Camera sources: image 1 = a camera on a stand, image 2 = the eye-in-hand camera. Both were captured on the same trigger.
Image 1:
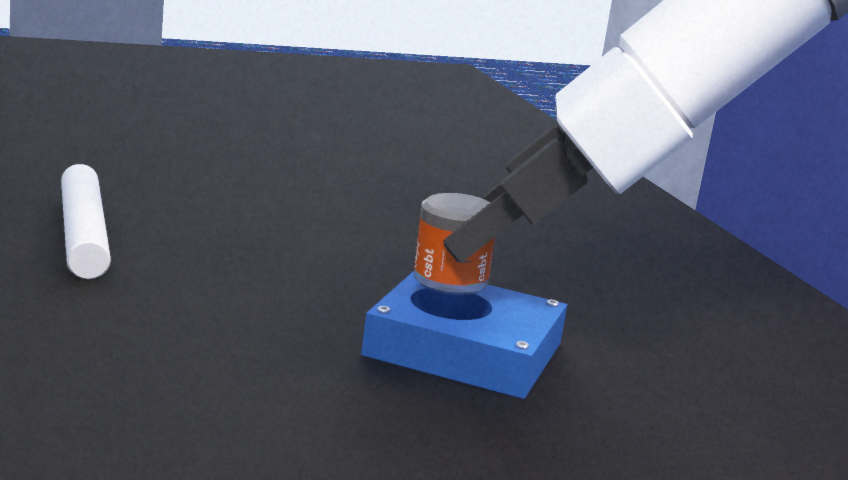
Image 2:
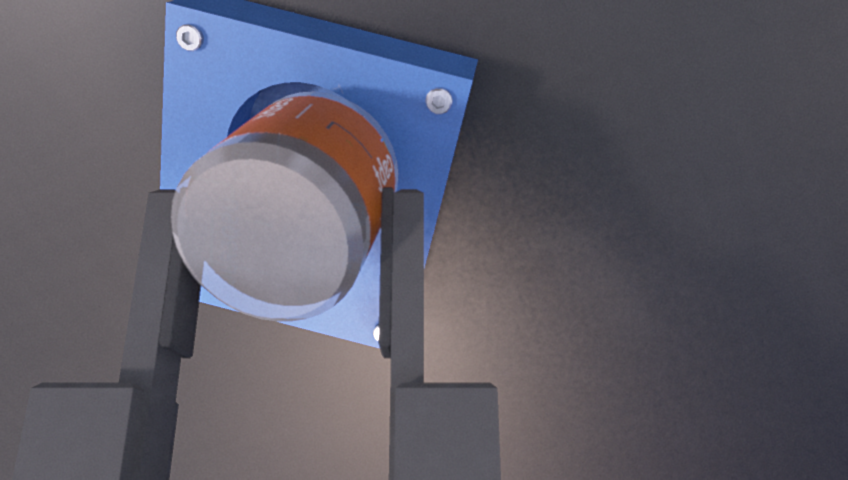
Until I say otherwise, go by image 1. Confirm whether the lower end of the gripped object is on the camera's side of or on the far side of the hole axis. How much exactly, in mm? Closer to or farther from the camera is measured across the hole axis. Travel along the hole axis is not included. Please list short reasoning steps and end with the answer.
Image 1: leading end at x=450, y=282, hole at x=451, y=303
Image 2: leading end at x=323, y=166, hole at x=303, y=162
Let g be the gap along the axis, d the offset away from image 1's camera, and s the offset to the right in image 1
s ≈ -1.7 mm
In image 1 it looks 8.8 mm out along the axis: 0.93 g + 0.37 d = 8.8
In image 2 it looks -1.8 mm out along the axis: 0.45 g - 0.6 d + 0.66 s = -1.8
Solving: g = 6.9 mm, d = 6.3 mm
Answer: Far side, 6.3 mm

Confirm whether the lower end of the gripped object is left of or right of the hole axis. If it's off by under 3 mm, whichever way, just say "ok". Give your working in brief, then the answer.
Leading end at x=450, y=282, hole at x=451, y=303
Gap along the axis ≈ 6.9 mm
Pushed straight in, it lands at x=448, y=297
Its miss has a component of 3.9 px left
Scale that way ≈ 2.34 px/mm
Offset = 3.9 / 2.34 = 1.7 mm
Answer: ok

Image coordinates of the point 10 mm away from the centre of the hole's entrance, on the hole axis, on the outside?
x=454, y=281

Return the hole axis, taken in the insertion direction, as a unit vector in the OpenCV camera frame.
[-0.13, 0.94, 0.33]

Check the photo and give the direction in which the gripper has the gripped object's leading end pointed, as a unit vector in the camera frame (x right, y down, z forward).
[-0.11, 0.93, 0.34]

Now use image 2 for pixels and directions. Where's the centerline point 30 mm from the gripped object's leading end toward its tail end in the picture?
x=273, y=228

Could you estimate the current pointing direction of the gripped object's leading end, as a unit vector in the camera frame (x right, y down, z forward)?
[0.14, -0.44, 0.89]

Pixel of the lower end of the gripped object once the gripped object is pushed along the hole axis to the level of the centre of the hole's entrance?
x=331, y=155
